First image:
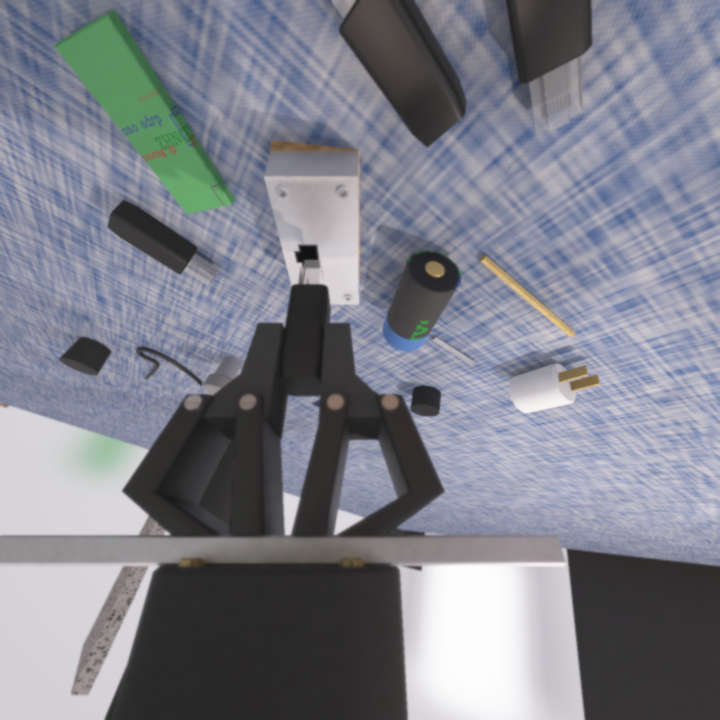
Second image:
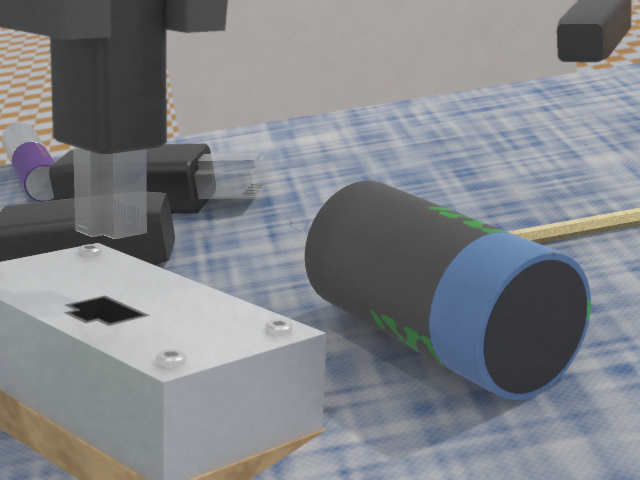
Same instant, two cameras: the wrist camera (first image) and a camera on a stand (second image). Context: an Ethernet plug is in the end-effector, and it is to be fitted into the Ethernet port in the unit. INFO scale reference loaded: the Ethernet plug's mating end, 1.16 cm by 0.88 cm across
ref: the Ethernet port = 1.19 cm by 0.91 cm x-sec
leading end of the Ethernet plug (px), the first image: (314, 270)
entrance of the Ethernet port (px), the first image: (309, 257)
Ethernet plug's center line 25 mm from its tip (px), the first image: (309, 318)
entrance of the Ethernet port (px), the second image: (106, 310)
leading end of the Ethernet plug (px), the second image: (111, 229)
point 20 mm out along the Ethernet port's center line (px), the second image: (105, 195)
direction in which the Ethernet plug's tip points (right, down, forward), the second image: [-0.03, 0.96, 0.27]
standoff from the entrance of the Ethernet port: 12.8 mm
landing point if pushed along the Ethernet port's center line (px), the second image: (111, 300)
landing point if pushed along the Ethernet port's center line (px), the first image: (317, 249)
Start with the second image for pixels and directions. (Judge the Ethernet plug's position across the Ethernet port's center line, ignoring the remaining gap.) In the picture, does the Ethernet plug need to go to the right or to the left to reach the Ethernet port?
It needs to go to the left.
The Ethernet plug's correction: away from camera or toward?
Toward the camera.
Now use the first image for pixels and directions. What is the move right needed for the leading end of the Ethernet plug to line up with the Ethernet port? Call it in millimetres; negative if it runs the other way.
-2.8
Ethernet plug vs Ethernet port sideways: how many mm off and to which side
2.8 mm, right
